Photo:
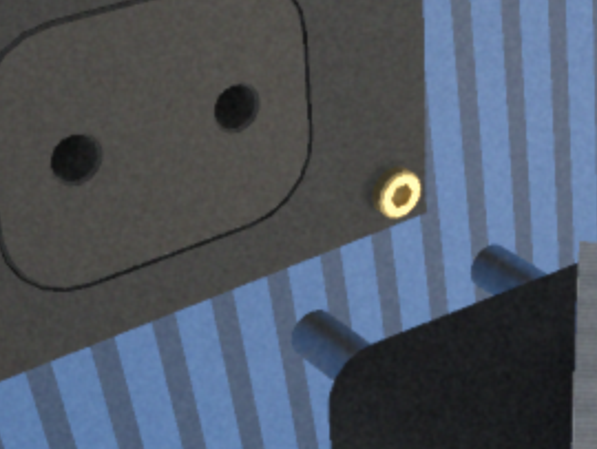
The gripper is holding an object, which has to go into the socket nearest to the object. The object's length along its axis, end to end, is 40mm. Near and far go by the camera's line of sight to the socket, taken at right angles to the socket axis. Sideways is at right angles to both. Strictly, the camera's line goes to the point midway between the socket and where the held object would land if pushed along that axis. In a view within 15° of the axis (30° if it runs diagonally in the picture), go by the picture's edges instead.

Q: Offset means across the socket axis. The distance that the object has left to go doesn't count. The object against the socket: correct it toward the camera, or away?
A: away
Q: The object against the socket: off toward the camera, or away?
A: toward the camera
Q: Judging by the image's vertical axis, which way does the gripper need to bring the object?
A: Down
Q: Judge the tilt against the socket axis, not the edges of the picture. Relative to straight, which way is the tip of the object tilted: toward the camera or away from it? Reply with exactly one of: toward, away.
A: away
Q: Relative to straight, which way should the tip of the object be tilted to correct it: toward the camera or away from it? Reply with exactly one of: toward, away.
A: toward
